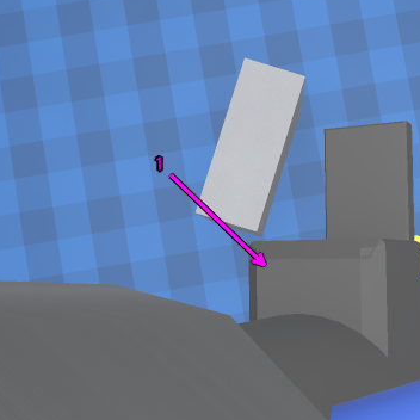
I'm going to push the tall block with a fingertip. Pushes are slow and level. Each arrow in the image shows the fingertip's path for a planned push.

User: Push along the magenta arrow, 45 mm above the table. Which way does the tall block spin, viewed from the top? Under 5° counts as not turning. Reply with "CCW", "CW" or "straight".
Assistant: CCW
